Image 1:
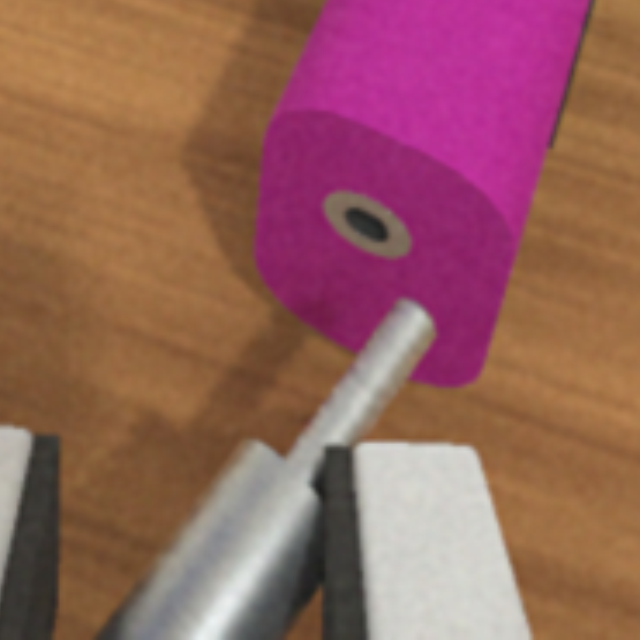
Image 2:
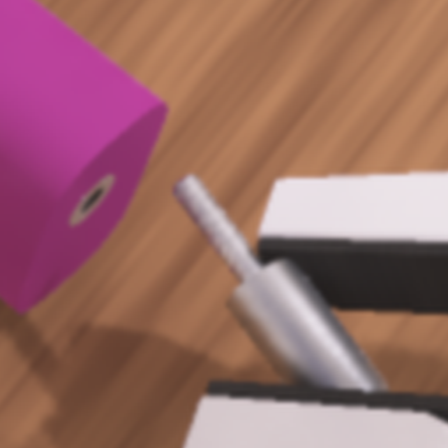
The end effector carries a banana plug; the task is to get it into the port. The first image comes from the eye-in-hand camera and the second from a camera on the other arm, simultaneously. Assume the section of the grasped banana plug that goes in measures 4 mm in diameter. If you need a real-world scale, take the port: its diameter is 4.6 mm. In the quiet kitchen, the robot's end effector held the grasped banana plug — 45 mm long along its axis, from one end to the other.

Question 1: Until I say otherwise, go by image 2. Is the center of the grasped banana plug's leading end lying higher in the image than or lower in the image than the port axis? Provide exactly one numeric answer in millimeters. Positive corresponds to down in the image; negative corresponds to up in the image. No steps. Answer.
-9.5
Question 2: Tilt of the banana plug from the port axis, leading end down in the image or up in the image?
Up
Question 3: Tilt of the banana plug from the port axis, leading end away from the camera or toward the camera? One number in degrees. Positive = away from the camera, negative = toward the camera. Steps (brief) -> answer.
If it were straight, the banana plug would be seen about 78° from end-on
It's seen about 70° from end-on
Its tail end leans 78 - 70 = 8° toward the camera, so its leading end points away from the camera
Answer: 8
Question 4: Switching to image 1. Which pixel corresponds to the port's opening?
(367, 224)
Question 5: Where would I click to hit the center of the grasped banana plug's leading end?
(419, 313)
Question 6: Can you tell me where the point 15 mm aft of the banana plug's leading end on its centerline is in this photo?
(313, 464)
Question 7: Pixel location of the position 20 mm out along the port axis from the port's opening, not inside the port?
(283, 441)
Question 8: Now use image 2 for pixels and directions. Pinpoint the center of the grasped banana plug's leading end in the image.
(182, 182)
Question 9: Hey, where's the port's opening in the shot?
(91, 200)
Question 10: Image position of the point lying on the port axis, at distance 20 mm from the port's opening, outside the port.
(203, 291)
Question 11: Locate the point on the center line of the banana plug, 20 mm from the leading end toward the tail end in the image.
(268, 295)
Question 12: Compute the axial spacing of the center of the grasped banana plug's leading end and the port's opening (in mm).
8.1 mm
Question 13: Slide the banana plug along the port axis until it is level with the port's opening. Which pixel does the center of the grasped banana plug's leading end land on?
(136, 145)
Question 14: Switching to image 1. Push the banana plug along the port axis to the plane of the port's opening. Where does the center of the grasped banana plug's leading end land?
(448, 227)
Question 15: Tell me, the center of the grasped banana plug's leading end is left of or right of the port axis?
Right
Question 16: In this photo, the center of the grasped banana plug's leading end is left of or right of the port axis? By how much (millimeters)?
Right, 6.9 mm
